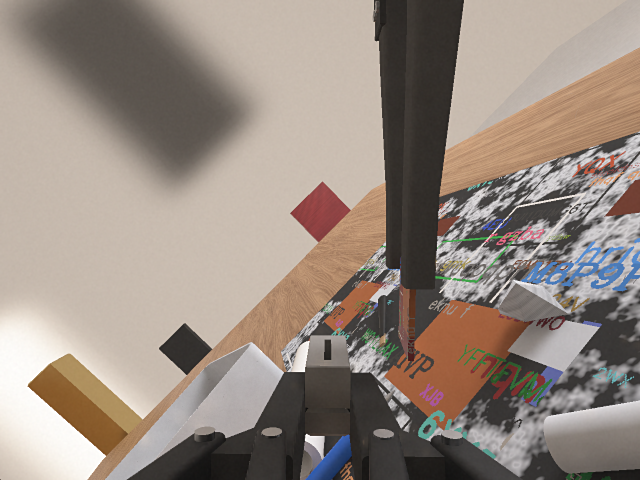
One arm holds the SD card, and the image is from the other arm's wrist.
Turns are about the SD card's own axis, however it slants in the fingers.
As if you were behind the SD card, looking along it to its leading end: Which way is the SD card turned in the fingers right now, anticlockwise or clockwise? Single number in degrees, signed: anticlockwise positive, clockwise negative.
-3
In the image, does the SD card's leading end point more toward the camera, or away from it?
Away
